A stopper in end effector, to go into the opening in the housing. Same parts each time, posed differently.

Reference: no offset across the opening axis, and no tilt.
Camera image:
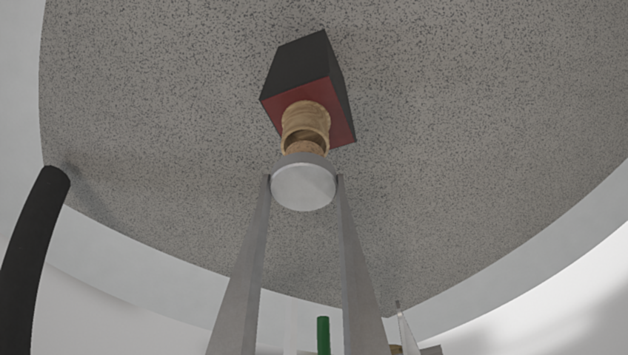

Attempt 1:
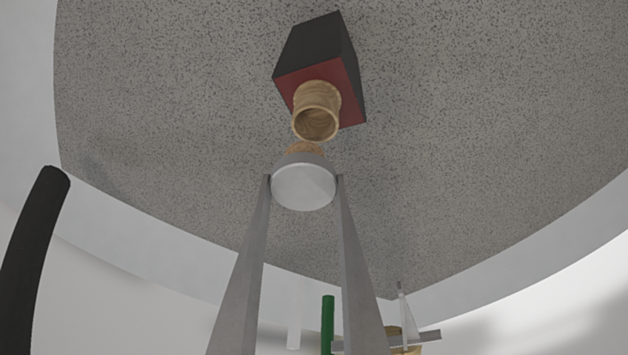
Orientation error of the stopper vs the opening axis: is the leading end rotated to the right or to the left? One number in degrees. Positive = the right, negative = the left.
-3

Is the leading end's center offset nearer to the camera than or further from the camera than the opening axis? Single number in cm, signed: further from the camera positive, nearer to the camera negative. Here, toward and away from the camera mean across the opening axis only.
0.78

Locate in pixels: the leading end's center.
[304, 156]

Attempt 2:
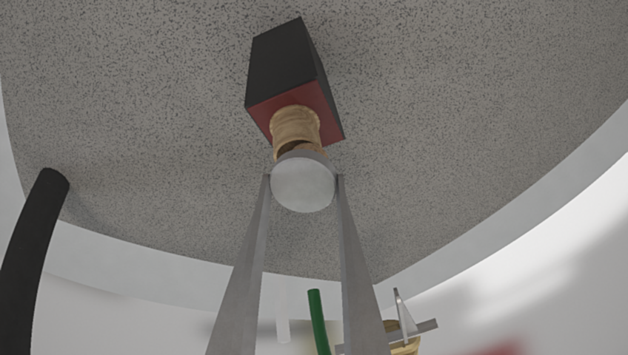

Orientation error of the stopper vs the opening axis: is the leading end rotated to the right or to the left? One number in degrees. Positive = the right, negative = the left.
12

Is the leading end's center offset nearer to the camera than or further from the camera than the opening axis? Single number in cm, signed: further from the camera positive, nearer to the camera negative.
0.04

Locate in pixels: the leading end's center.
[308, 160]

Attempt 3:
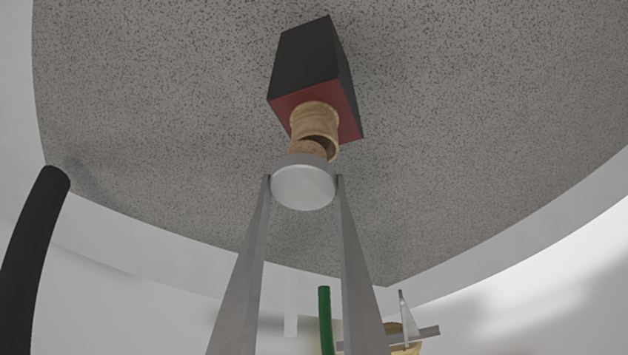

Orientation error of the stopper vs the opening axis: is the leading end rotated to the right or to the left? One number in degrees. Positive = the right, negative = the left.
4

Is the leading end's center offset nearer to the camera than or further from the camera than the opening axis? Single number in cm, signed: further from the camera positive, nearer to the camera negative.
-0.48

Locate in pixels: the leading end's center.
[306, 155]

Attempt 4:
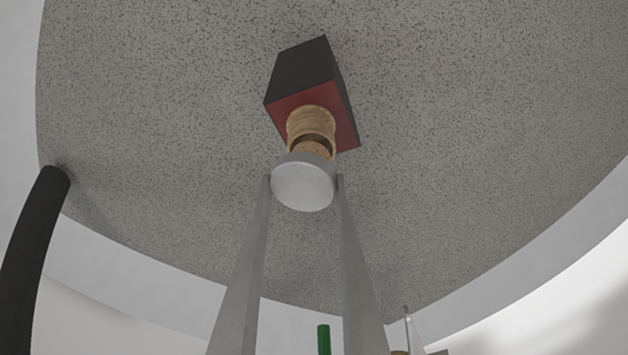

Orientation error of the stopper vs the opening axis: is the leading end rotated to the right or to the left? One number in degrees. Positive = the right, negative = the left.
11

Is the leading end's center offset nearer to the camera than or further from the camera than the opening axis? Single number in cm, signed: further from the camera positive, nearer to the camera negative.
0.01

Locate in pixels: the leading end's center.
[311, 157]

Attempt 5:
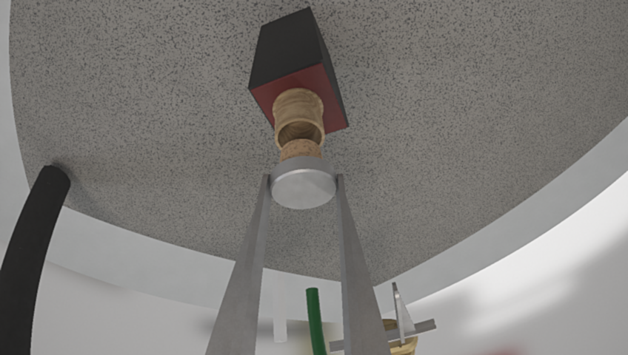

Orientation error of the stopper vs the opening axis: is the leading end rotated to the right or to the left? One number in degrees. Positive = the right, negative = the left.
-1

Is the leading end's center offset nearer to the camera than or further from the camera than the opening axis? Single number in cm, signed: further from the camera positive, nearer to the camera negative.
0.39

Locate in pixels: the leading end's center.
[300, 153]

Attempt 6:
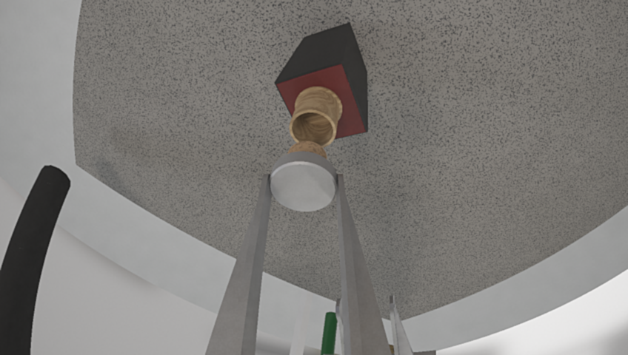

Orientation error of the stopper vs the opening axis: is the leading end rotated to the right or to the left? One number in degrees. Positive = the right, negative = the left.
-4

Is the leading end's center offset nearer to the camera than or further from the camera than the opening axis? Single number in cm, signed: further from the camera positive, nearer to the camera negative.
0.57

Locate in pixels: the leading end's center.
[307, 157]
